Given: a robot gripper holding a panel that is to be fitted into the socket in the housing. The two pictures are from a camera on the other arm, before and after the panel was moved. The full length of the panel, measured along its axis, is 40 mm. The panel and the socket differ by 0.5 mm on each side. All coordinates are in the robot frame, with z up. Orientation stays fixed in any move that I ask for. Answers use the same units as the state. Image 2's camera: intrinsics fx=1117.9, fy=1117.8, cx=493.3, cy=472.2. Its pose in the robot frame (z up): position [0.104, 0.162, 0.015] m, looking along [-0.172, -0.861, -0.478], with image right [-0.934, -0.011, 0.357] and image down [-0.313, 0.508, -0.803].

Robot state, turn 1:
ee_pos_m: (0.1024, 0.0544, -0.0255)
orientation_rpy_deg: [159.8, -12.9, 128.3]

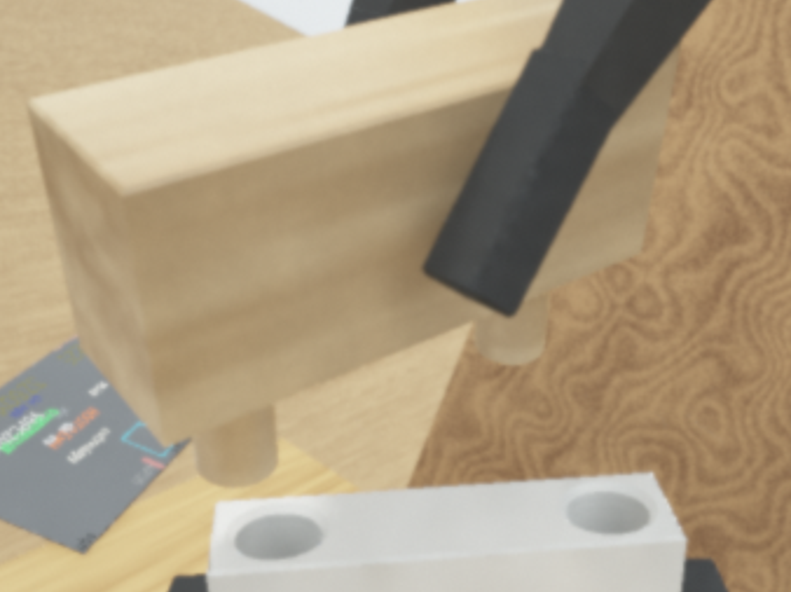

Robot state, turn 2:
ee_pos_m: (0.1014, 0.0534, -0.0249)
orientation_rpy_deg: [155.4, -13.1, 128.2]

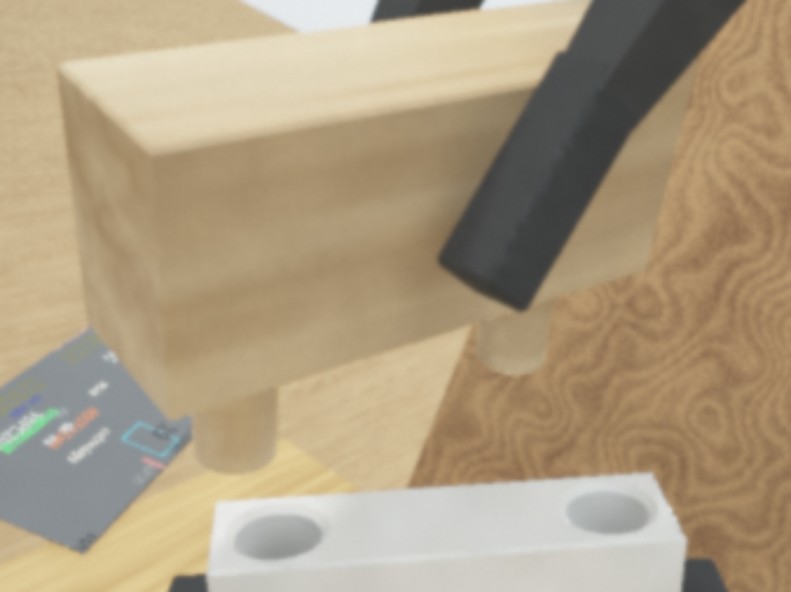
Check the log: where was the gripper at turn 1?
(0.1024, 0.0544, -0.0255)
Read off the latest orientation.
[155.4, -13.1, 128.2]
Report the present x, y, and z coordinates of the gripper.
(0.1014, 0.0534, -0.0249)
